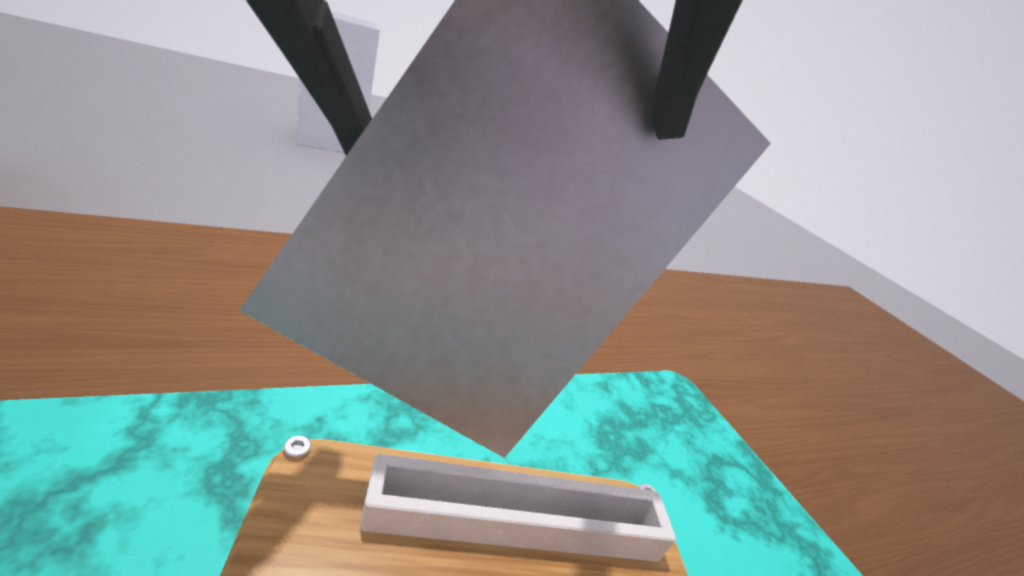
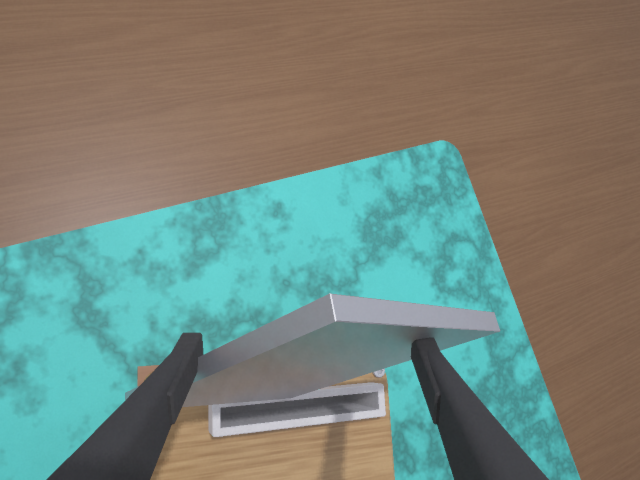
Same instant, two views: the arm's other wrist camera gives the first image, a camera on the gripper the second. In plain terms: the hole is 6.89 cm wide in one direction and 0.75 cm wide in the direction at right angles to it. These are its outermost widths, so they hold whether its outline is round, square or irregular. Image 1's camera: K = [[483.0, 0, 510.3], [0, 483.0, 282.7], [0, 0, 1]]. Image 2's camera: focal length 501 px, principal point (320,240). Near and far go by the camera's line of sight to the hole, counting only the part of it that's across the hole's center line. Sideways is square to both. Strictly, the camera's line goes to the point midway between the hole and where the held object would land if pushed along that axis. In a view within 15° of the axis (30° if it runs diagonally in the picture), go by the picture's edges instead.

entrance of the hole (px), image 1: (529,497)
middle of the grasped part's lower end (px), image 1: (386,385)
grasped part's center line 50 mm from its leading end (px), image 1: (524,207)
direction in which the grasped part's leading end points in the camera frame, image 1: [-0.61, 0.78, 0.14]
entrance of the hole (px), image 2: (304,408)
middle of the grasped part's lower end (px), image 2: (217,396)
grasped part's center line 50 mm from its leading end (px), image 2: (311,360)
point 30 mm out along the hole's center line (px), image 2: (332,418)
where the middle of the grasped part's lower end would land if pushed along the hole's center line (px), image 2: (209,391)
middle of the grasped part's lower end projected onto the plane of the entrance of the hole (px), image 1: (374,440)
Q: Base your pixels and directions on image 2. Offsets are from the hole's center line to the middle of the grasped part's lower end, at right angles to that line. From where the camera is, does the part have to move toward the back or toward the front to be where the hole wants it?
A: back
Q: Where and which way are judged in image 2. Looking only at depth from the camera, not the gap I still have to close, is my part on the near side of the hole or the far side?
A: It's on the near side.
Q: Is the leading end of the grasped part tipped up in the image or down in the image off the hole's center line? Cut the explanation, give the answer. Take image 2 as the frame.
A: down
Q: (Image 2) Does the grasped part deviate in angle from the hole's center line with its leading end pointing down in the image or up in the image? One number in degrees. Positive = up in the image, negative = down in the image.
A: -23
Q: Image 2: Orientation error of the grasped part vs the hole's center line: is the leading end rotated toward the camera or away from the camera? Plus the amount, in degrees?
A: toward, 16°
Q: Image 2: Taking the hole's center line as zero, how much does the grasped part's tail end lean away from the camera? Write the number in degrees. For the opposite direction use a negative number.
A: 16
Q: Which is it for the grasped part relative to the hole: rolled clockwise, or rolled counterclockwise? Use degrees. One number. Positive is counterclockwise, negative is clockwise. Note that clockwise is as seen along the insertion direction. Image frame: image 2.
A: -1
